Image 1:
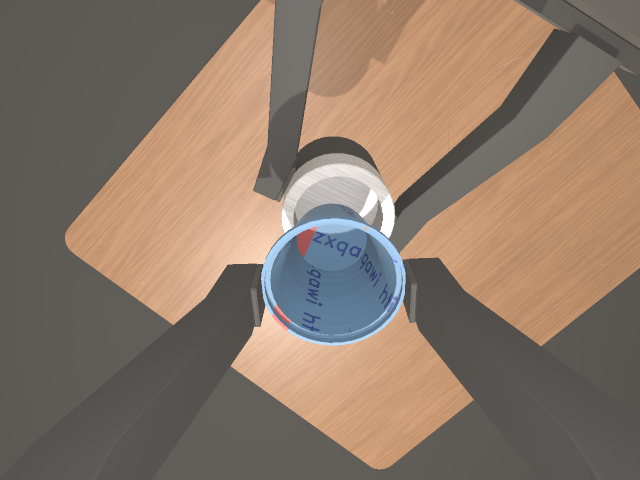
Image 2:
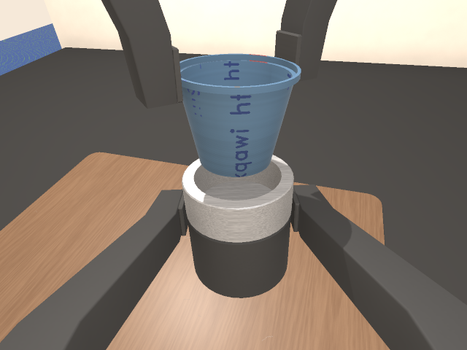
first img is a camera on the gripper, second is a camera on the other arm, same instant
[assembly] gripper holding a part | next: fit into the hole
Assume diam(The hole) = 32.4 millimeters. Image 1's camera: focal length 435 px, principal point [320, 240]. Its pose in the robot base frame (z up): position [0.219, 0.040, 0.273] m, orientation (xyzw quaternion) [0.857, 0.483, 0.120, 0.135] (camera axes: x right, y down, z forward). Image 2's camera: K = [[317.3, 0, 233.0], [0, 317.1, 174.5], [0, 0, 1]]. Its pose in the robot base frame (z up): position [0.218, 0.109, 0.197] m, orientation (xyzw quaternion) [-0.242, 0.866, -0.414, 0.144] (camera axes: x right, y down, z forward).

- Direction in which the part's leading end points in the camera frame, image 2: [0.00, 0.84, 0.54]
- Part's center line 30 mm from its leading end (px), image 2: [235, 79]
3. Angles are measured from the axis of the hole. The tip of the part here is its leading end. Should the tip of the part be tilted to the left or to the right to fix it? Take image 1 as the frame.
The tip should be tilted to the left.
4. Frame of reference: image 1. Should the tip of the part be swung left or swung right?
It should be swung left.
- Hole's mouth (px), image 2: [237, 174]
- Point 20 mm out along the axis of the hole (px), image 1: [341, 243]
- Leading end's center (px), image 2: [235, 157]
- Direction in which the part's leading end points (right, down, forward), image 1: [0.01, -0.41, 0.91]
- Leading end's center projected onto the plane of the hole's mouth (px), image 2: [235, 165]
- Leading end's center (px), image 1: [331, 239]
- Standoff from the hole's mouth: 3.2 mm
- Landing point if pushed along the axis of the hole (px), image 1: [331, 235]
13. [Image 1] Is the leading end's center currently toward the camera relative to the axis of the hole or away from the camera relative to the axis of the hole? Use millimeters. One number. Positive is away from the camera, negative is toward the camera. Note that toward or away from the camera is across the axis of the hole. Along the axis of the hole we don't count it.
5.8
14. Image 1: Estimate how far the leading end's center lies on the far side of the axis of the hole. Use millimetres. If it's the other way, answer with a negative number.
5.8
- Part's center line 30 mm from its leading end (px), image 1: [333, 279]
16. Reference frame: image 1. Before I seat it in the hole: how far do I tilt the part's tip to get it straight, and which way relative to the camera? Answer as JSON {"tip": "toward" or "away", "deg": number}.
{"tip": "toward", "deg": 1.6}
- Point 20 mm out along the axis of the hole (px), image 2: [235, 123]
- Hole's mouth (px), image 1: [338, 219]
